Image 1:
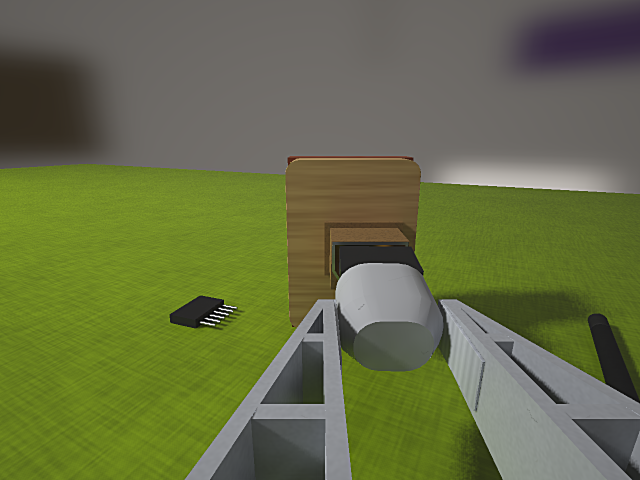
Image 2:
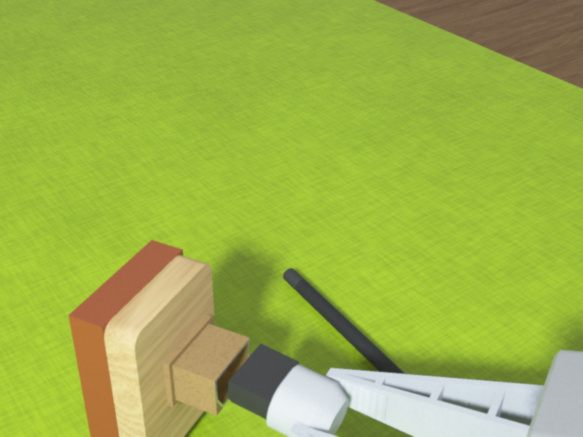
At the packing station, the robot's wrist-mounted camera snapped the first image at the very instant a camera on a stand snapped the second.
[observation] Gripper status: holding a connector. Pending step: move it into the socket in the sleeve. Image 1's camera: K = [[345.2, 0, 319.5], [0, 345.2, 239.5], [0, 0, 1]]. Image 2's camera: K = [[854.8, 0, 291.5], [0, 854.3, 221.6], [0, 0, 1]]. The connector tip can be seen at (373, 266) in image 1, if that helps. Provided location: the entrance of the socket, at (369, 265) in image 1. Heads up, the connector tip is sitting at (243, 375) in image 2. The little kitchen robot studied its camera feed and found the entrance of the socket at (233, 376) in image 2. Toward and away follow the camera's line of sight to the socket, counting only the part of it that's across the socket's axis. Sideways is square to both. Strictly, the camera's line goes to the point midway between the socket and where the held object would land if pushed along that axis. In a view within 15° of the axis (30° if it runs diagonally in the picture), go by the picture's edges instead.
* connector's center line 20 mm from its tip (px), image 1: (382, 300)
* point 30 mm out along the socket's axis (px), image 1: (385, 307)
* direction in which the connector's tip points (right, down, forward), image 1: [0.03, -0.39, 0.92]
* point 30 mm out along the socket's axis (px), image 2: (306, 402)
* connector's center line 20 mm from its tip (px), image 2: (290, 398)
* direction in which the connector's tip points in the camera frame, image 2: [-0.87, -0.36, 0.32]
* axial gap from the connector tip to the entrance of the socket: 3.7 mm
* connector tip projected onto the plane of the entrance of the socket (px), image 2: (234, 371)
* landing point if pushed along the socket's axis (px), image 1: (372, 262)

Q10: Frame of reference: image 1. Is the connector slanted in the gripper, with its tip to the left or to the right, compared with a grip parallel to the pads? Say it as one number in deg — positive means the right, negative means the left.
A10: 2

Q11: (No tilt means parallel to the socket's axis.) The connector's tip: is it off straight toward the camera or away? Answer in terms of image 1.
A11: Toward, by 6°.

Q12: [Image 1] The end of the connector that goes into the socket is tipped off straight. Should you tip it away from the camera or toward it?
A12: away

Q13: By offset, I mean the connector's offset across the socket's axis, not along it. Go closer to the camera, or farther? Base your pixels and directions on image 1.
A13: Farther.

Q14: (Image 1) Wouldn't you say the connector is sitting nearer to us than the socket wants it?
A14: Yes
